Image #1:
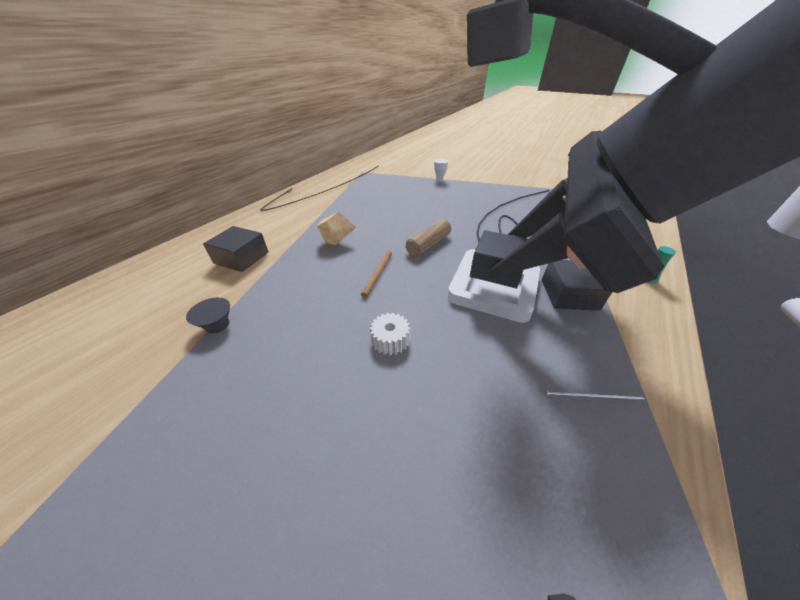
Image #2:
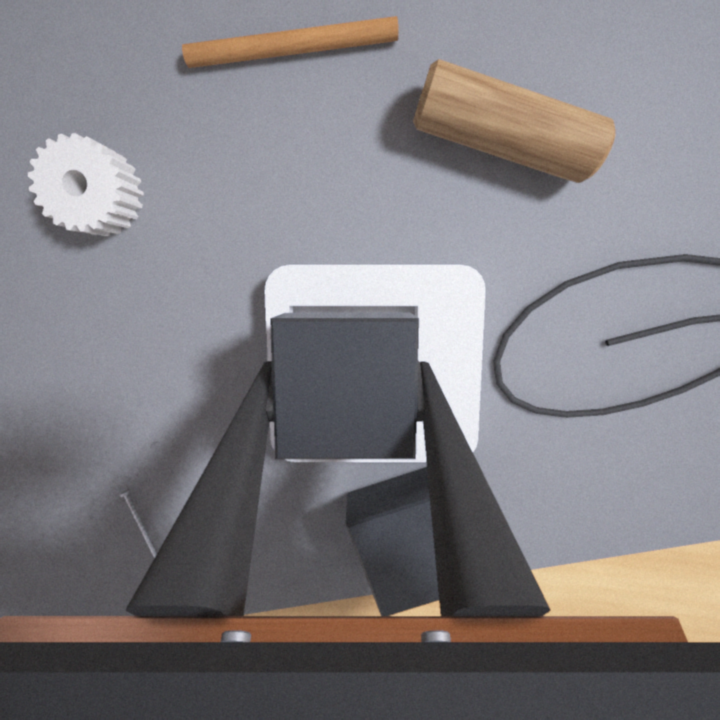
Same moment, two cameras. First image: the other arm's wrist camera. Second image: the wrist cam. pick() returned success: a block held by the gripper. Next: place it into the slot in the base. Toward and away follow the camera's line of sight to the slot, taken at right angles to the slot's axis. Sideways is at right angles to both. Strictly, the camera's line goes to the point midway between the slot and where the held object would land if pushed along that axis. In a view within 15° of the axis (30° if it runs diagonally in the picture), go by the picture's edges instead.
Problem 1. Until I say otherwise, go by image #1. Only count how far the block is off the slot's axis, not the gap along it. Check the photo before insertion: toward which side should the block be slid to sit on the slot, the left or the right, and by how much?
The right, 1.7 mm
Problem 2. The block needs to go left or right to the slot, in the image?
Right
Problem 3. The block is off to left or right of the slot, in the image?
Left
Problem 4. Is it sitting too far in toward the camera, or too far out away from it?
Too far in toward the camera
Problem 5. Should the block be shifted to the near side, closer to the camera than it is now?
No
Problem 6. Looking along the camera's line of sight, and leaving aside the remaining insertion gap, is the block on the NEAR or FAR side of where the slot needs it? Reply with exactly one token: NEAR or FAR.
NEAR
